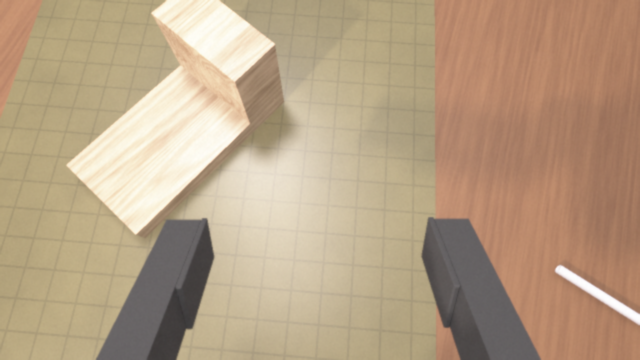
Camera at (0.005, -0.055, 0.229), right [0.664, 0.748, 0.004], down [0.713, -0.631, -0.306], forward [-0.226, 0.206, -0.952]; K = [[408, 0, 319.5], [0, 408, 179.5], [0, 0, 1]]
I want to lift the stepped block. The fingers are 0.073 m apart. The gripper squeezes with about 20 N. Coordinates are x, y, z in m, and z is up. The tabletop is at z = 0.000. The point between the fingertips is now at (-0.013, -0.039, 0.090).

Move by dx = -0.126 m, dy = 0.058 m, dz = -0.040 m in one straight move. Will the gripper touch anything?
Yes
